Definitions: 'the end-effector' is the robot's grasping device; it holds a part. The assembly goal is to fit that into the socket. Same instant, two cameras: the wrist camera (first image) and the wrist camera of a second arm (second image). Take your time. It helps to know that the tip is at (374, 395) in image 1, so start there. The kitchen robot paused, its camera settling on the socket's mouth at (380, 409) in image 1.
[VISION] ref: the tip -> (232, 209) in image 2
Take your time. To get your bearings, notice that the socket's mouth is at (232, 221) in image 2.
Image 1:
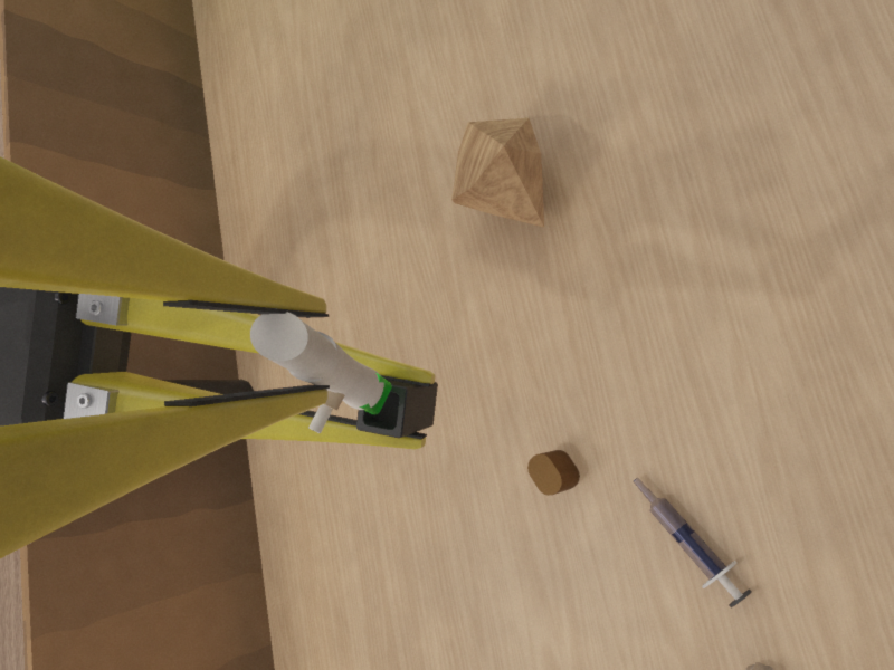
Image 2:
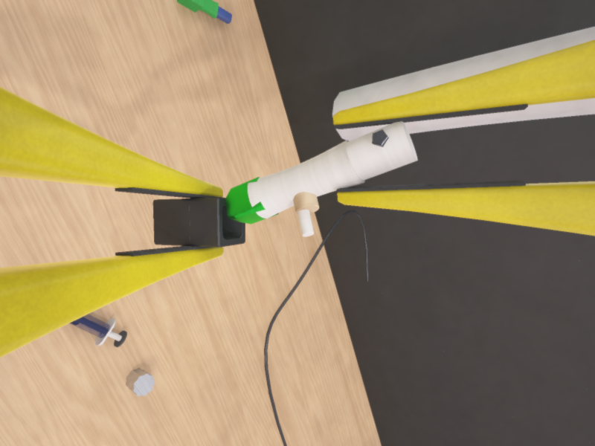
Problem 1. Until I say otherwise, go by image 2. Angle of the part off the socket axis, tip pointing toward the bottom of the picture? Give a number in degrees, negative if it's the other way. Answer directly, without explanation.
17.9
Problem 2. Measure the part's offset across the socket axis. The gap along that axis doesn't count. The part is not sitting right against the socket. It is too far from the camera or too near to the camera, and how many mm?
Too near to the camera, by 1.8 mm.
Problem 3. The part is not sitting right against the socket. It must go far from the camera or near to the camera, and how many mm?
Far from the camera, by 1.8 mm.
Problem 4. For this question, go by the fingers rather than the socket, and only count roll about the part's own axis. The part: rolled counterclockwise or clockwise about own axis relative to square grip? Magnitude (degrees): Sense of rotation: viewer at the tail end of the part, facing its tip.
clockwise, 23.0°
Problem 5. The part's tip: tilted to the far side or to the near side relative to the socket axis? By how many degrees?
near side, 2.0°
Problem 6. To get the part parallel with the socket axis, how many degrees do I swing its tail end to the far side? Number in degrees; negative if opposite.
-2.0
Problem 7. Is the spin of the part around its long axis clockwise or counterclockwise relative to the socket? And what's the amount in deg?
clockwise, 14.4°
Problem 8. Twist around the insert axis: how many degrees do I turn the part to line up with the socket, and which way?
14.4°, counterclockwise
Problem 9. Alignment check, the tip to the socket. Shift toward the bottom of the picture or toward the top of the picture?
down
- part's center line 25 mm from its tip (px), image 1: (339, 373)
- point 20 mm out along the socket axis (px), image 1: (346, 417)
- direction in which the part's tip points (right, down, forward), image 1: [0.25, 0.31, 0.92]
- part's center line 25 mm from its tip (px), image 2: (305, 181)
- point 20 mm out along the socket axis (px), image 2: (290, 221)
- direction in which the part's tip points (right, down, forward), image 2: [-0.87, 0.30, 0.39]
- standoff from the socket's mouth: 1.3 mm
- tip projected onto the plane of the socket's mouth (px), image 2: (229, 209)
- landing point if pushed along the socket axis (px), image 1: (376, 395)
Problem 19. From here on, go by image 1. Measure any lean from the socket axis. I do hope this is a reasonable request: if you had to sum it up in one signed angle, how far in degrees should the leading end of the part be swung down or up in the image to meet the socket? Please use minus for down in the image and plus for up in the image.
+16.1°
